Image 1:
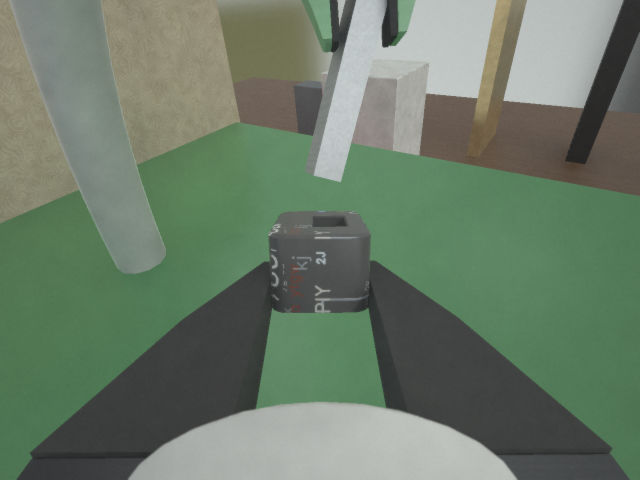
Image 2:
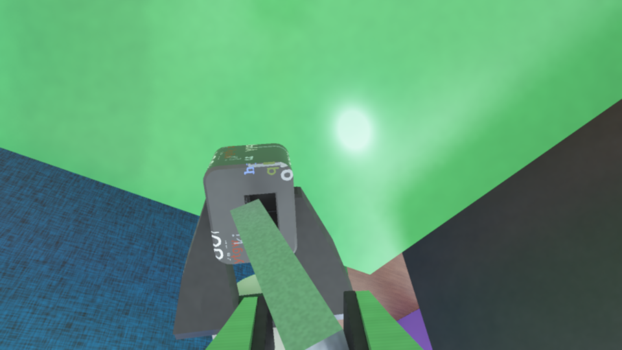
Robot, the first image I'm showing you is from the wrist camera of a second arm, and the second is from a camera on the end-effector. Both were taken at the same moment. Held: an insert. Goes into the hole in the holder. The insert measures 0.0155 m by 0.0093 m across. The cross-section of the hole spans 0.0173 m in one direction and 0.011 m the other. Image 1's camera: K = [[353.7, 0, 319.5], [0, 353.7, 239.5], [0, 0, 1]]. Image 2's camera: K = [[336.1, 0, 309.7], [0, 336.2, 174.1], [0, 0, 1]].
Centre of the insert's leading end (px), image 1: (321, 176)
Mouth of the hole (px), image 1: (329, 220)
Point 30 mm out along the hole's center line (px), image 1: (329, 128)
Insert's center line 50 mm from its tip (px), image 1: (361, 18)
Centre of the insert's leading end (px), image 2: (252, 225)
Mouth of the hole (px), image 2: (261, 216)
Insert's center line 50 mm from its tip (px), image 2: (310, 342)
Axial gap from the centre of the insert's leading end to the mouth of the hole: 14.5 mm
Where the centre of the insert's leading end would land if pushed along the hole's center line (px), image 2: (254, 205)
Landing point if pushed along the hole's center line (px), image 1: (322, 218)
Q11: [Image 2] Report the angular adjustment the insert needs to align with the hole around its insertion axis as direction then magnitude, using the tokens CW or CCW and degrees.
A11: CW 13
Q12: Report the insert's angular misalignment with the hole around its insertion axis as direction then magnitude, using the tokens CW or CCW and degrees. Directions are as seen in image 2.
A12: CCW 13
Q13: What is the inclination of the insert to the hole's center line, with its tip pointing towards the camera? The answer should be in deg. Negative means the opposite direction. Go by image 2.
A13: -4
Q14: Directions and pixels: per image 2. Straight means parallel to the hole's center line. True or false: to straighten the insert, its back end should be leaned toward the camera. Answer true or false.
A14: false
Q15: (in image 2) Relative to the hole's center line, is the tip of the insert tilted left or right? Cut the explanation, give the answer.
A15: Left
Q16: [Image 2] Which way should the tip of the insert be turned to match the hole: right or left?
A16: Right
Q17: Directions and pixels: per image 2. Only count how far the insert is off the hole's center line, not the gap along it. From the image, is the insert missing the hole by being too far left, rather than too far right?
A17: Yes
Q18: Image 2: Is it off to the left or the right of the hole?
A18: left
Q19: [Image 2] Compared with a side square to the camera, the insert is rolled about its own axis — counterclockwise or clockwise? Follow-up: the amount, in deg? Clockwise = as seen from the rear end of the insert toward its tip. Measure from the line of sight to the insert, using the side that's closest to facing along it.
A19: Clockwise, 5 degrees
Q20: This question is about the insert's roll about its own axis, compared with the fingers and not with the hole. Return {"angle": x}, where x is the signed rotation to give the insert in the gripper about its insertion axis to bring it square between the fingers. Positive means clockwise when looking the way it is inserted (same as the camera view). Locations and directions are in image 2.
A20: {"angle": 13}
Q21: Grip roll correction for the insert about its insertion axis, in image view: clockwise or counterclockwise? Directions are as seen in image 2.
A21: clockwise
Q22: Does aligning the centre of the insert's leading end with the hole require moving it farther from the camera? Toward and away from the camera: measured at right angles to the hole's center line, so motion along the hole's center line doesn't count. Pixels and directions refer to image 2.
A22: Yes
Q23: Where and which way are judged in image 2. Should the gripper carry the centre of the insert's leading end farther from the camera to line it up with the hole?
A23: Yes
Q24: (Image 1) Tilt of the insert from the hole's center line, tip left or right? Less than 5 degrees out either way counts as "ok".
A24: Left
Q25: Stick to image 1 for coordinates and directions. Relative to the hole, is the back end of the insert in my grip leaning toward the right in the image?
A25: Yes
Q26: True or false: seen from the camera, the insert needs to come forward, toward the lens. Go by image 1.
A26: True
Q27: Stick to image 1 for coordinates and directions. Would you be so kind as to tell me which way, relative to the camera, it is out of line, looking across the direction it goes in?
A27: Away from the camera
